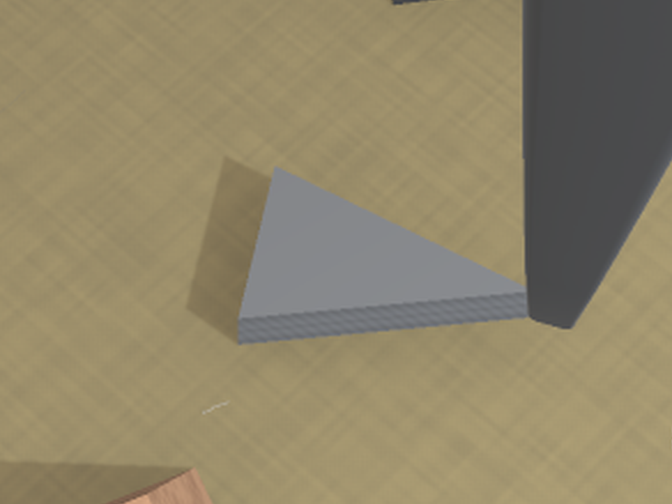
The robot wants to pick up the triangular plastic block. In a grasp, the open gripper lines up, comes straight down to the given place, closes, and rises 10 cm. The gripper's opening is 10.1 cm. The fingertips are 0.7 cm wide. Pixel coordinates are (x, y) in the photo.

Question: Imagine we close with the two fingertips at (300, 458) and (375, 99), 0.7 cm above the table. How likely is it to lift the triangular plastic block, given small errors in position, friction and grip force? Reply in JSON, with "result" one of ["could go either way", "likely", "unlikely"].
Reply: {"result": "likely"}
